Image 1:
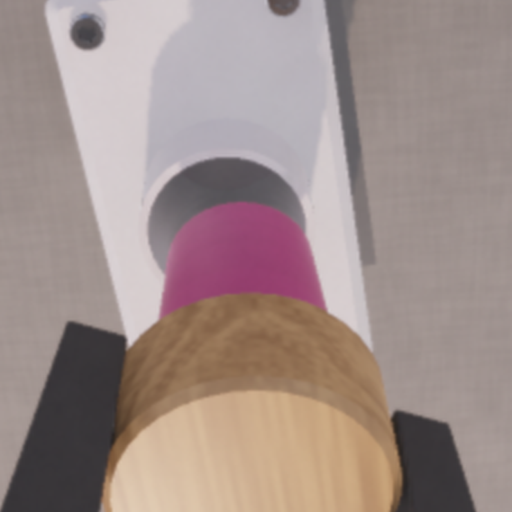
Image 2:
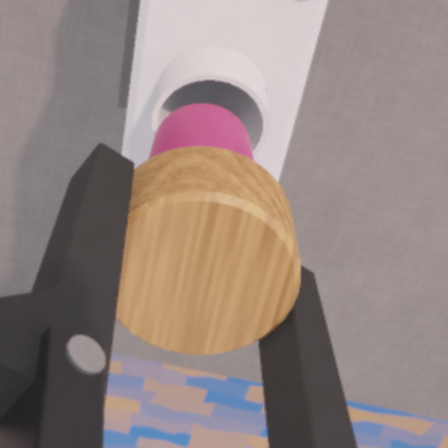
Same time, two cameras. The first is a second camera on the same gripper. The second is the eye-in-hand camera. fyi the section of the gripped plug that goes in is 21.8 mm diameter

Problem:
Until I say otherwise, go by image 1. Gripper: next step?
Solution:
Tilt the gripped plug's tail end 7 degrees nearer to the camera, pivoting on its tip. Move the gripped plug 1.7 mm to the left and 0.5 mm nearer to the camera. Then slide it straight in.
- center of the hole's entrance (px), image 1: (227,232)
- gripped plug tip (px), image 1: (240,266)
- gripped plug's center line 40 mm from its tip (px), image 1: (251,478)
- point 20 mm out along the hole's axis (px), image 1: (228,299)
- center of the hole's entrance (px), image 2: (210,125)
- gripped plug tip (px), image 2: (201,148)
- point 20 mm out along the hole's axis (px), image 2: (207,184)
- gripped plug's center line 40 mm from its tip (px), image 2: (199,269)
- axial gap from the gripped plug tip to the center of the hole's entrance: 9.7 mm
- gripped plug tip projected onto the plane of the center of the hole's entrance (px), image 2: (203,121)
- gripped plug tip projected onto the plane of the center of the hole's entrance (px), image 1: (239,235)
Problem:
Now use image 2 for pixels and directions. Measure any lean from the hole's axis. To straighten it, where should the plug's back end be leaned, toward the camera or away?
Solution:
It should be leaned away from the camera.
